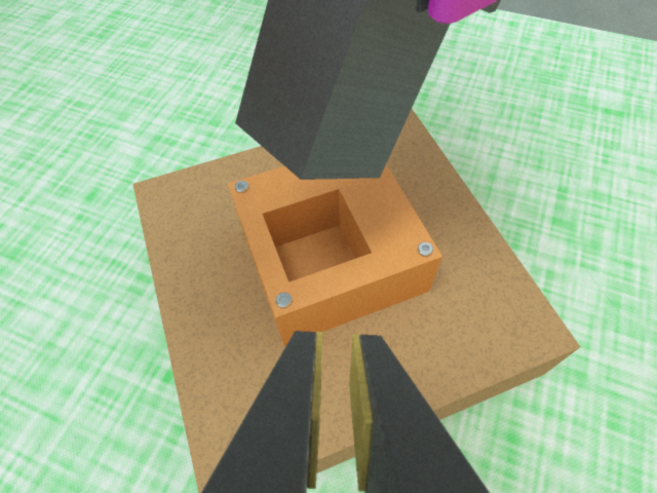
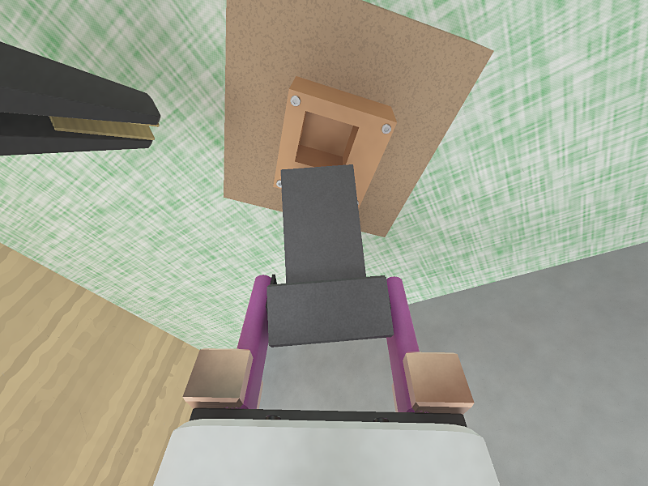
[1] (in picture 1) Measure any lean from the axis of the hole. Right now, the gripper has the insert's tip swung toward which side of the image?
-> Left
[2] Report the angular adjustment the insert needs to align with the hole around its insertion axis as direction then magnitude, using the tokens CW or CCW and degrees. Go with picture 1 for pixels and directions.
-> CW 15
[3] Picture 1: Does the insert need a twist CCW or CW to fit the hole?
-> It needs a 15° twist CW.
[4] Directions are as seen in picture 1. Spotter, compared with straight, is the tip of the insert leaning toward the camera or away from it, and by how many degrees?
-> Toward the camera, 26°
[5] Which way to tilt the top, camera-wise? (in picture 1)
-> Toward the camera.
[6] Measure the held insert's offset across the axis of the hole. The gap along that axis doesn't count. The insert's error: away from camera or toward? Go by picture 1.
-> Toward the camera.
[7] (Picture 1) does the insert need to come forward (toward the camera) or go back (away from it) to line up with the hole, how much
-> back, 1.7 mm
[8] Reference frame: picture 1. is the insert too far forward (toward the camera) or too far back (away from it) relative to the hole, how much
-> too far forward, 1.7 mm
